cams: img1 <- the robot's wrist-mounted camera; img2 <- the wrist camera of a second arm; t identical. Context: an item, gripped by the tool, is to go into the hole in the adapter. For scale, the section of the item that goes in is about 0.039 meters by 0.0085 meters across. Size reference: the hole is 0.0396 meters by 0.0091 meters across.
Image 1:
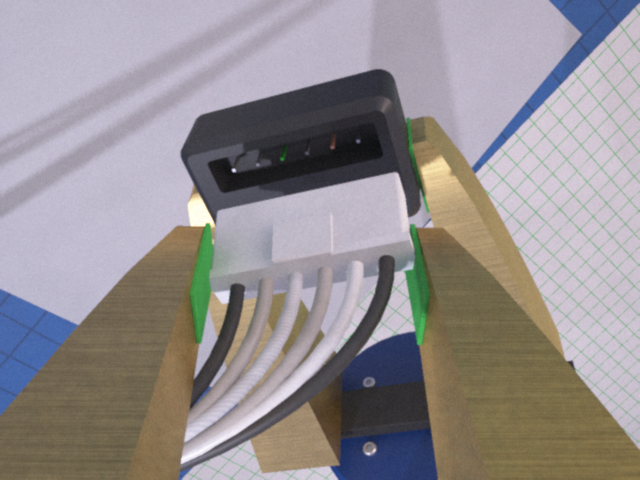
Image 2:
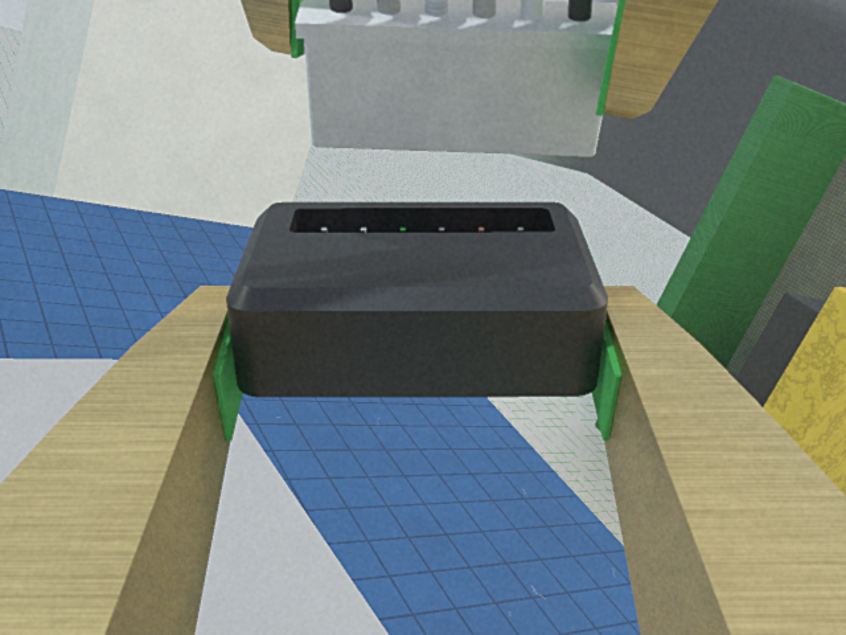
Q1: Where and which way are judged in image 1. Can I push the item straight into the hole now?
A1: No. Swing the item's rear end 8° to the left and 11° toward the viewer, pivoting on its leading end. Move the item 5 mm to the left and 1 mm toward the viewer. Then slide it straight in.
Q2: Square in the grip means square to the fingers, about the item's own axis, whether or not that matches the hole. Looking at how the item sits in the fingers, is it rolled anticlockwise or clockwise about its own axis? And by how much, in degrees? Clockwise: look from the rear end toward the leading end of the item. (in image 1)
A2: Anticlockwise, 18°
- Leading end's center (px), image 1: (310, 204)
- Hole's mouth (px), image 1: (293, 159)
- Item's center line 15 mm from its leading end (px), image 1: (310, 261)
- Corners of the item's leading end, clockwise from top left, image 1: (216, 210), (397, 170), (405, 198), (231, 234)
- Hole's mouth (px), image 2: (422, 219)
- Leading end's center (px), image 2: (453, 136)
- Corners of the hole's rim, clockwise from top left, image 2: (295, 208), (548, 207), (556, 232), (288, 232)
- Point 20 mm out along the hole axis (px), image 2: (422, 88)
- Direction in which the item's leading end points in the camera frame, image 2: [-0.03, 0.72, 0.69]
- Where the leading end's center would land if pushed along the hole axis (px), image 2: (451, 229)
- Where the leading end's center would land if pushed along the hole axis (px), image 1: (316, 167)
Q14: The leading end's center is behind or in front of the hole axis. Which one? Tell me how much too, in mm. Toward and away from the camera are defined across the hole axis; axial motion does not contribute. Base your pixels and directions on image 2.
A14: In front, 3 mm
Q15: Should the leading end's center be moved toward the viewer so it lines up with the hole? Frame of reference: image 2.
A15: No
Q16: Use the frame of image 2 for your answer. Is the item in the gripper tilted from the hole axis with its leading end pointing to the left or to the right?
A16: Left
